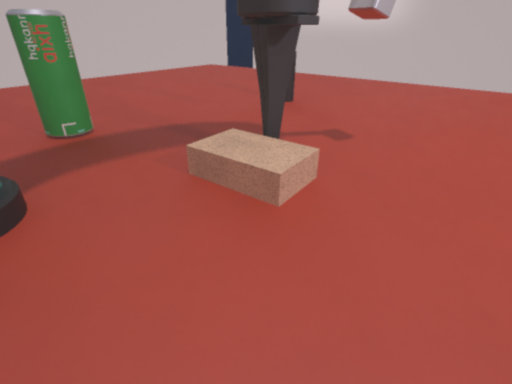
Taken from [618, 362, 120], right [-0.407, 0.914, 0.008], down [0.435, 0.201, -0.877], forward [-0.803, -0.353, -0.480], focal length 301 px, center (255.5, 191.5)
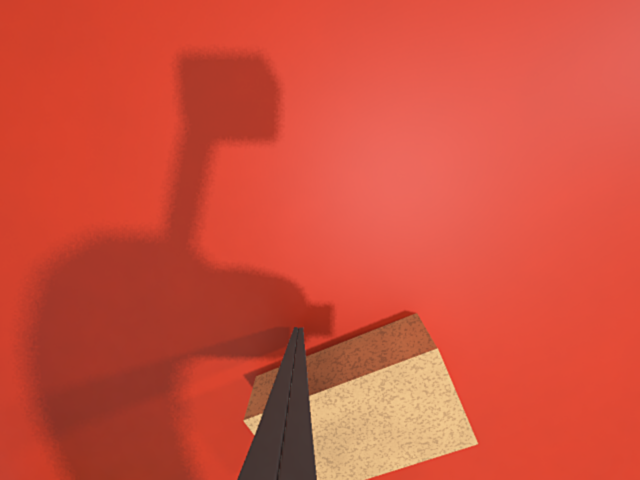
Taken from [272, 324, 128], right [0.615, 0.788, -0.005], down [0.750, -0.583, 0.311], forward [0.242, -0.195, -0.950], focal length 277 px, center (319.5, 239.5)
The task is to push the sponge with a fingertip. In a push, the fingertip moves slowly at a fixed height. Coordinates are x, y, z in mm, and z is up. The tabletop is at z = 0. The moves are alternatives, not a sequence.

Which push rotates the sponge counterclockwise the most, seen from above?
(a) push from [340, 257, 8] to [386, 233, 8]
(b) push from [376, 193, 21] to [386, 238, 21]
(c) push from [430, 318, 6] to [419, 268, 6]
(a)

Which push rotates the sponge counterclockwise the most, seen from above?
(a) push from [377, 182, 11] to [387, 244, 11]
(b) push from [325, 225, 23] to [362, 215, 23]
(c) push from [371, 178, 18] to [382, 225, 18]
(b)
